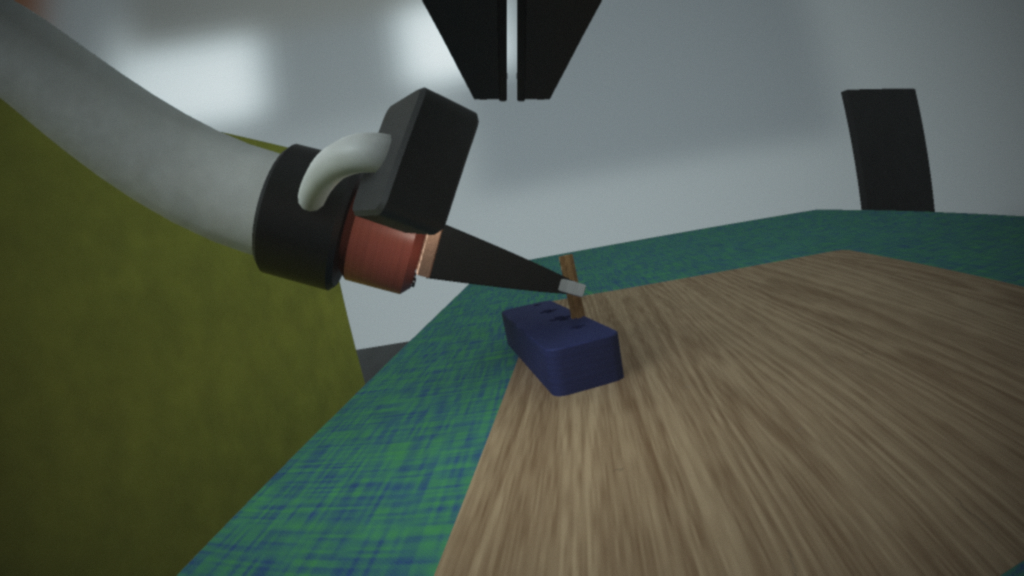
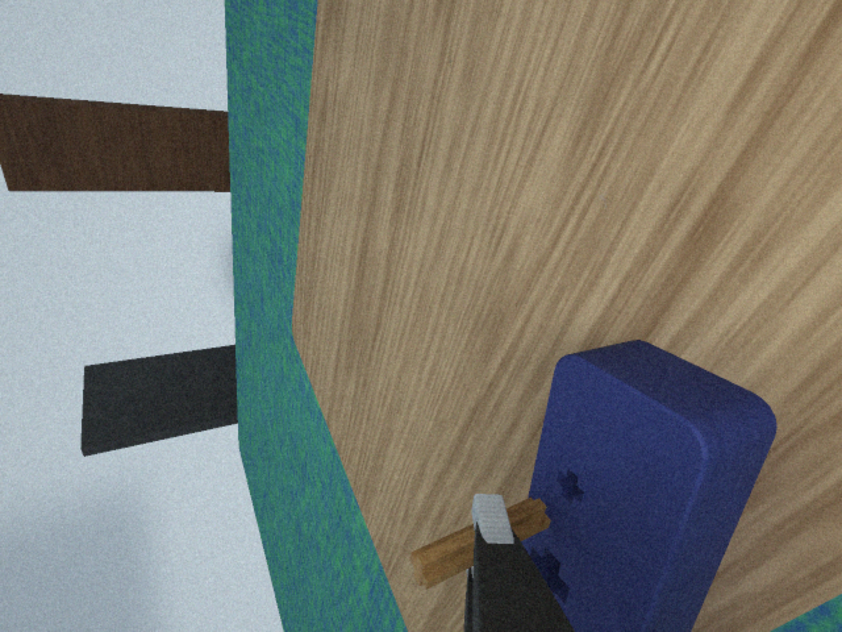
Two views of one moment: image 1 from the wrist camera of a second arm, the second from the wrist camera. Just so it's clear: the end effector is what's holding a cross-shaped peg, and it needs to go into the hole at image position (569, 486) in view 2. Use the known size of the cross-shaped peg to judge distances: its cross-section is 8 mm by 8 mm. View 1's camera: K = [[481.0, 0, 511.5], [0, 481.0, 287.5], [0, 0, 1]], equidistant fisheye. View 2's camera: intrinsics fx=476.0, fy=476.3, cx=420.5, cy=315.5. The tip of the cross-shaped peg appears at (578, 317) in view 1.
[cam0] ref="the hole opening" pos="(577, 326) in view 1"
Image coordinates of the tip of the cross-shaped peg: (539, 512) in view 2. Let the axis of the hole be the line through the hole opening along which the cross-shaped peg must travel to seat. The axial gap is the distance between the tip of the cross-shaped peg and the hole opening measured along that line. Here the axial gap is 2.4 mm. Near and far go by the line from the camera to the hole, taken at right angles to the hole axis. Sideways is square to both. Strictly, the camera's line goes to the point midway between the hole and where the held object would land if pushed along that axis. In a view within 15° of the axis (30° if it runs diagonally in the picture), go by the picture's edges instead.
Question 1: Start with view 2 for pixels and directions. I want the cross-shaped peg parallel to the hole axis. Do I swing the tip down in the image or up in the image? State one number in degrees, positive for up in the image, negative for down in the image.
-2

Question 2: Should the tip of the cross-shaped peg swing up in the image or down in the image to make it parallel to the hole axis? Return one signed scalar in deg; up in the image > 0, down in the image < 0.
-2

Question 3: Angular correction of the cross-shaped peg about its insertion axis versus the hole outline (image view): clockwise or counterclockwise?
counterclockwise

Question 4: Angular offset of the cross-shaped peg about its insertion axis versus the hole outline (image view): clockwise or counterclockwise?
clockwise

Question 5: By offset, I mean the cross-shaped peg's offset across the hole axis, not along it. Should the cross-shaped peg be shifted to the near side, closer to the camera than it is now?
Yes
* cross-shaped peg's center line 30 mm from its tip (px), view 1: (568, 267)
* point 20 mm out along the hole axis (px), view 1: (571, 292)
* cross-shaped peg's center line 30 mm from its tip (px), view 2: (445, 557)
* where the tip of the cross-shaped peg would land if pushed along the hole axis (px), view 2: (546, 509)
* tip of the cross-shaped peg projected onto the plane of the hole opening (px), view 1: (578, 321)

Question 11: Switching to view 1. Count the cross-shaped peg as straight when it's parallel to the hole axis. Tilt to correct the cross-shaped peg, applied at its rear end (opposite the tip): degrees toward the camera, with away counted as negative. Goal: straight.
3°

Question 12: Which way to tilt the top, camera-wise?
Toward the camera.

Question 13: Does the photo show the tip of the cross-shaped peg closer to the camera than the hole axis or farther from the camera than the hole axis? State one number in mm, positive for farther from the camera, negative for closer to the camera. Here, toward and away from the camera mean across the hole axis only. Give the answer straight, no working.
13

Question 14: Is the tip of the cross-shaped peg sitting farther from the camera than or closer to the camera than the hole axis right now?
farther
